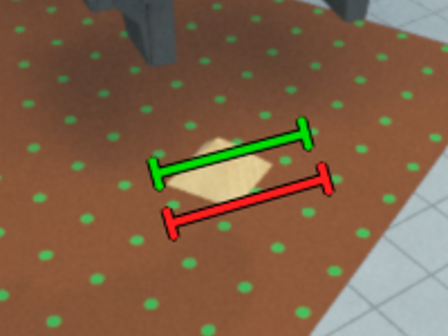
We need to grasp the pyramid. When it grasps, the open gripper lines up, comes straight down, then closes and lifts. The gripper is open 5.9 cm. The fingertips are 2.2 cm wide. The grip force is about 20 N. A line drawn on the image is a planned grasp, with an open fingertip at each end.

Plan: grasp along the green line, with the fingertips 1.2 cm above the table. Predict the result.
It slips out of the fingers as they lift.
